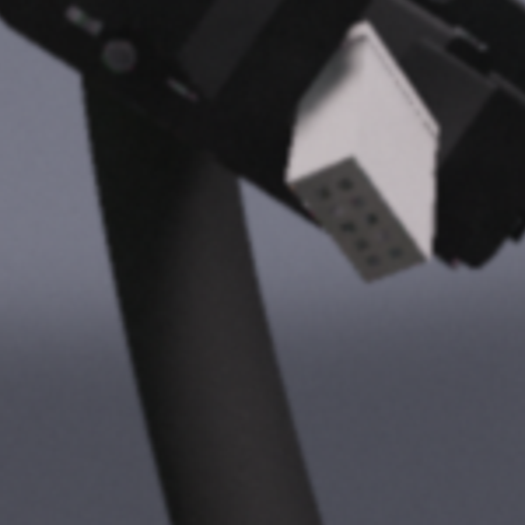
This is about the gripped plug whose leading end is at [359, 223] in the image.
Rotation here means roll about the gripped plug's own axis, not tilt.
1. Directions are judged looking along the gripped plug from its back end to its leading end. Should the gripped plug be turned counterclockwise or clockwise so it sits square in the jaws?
clockwise
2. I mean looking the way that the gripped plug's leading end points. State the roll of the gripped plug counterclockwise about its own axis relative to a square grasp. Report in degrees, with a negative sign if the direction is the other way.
22
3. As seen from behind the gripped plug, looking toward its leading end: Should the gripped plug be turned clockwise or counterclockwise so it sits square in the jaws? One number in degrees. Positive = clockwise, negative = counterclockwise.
22
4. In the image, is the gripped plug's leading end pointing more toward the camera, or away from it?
toward
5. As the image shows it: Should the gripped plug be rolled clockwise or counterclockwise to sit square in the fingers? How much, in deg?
22° counterclockwise
